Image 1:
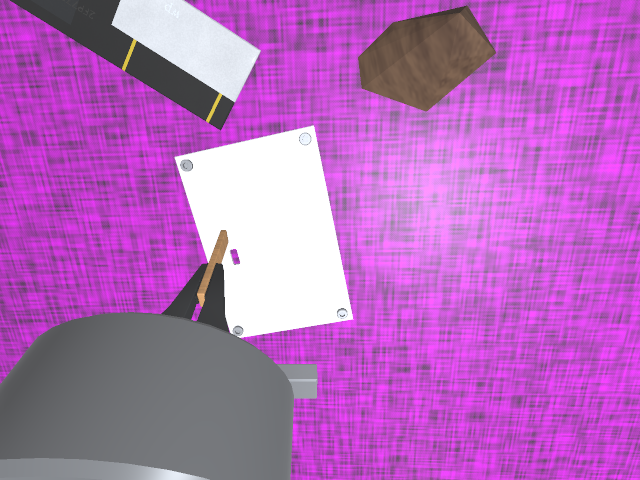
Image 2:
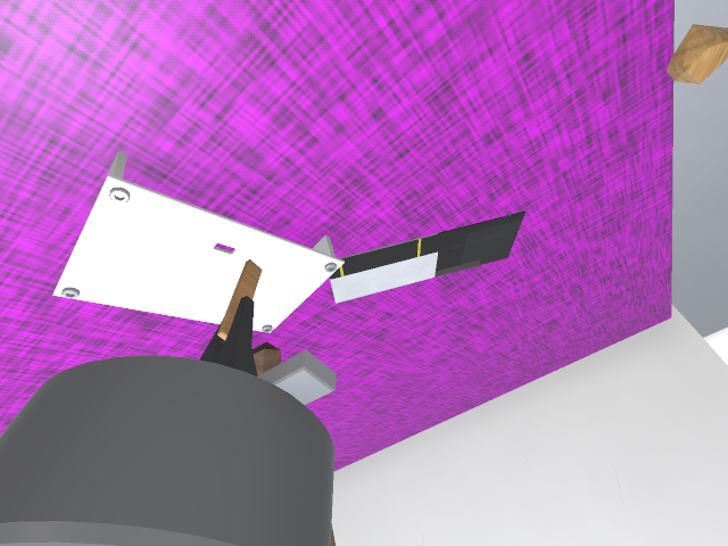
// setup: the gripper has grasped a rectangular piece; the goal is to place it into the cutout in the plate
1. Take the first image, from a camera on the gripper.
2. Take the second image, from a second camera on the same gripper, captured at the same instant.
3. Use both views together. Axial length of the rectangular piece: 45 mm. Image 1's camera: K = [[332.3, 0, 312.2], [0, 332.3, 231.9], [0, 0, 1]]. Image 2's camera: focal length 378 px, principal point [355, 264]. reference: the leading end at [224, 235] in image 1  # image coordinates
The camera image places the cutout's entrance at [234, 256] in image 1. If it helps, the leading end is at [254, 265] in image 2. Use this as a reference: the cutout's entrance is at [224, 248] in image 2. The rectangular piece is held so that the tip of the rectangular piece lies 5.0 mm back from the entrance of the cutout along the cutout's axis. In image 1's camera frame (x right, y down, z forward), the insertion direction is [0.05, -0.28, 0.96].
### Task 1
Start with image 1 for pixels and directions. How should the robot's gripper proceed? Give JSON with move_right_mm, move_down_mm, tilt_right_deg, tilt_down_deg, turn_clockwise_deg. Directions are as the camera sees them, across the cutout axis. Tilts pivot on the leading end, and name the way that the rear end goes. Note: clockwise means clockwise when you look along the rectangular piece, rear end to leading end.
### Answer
{"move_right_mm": 3.1, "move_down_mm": 13.8, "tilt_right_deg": -2, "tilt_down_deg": -21, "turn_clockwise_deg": -13}

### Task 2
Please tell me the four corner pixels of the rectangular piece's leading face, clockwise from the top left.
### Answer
[221, 230], [225, 230], [227, 241], [223, 241]

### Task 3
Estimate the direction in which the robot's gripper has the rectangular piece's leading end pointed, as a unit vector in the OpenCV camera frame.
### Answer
[0.00, -0.60, 0.80]

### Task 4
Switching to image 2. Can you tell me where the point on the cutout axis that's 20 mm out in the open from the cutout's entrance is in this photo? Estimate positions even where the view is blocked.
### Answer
[226, 284]

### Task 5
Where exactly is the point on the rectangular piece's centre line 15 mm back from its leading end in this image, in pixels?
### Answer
[246, 286]

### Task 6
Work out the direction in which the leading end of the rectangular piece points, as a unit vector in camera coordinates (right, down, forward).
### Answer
[0.00, -0.60, 0.80]

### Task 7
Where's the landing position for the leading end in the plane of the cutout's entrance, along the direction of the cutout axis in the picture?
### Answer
[253, 257]

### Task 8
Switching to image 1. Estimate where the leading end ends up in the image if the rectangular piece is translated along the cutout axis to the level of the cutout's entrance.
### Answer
[227, 233]

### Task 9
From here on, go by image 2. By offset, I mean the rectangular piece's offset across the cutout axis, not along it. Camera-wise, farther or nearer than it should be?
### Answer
Farther

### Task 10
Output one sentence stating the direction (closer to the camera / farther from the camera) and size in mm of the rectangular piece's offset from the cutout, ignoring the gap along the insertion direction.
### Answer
The rectangular piece is 7.3 mm farther from the camera.

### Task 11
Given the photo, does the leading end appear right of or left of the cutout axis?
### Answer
Right

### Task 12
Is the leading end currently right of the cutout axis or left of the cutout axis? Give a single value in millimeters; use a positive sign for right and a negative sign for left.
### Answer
12.1
